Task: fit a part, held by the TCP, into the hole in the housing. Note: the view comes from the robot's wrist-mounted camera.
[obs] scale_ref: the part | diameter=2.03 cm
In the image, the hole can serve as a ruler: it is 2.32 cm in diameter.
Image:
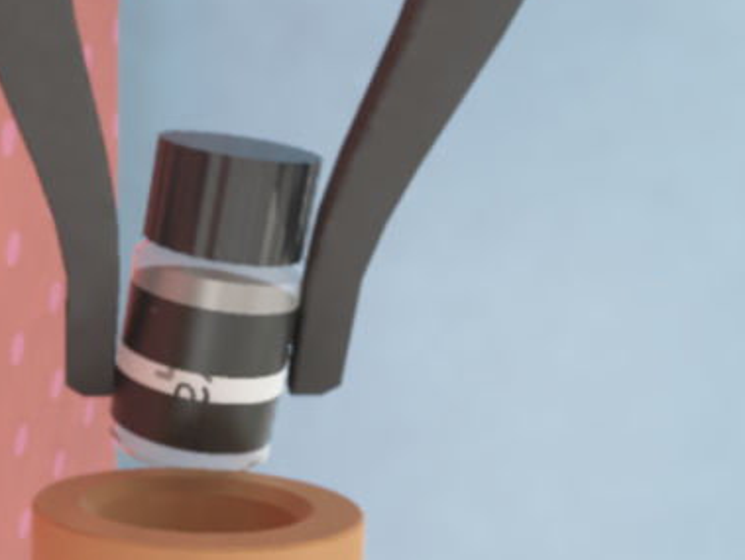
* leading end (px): [184, 451]
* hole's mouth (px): [195, 502]
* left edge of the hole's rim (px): [94, 498]
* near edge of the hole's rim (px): [195, 528]
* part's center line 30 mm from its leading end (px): [226, 219]
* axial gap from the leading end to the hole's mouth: 3 mm
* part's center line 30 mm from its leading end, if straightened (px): [189, 212]
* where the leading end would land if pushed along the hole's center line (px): [184, 473]
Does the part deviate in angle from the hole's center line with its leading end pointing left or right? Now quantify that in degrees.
left, 8°
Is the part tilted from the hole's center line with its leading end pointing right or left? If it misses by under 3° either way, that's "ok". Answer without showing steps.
left
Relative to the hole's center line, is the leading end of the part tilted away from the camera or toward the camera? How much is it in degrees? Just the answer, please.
away, 10°
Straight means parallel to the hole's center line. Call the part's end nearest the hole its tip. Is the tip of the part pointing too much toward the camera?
No
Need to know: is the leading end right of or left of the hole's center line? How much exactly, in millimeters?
left, 1 mm
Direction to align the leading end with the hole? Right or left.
right
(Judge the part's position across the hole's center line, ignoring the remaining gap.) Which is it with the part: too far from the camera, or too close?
Too far from the camera, 15 mm.
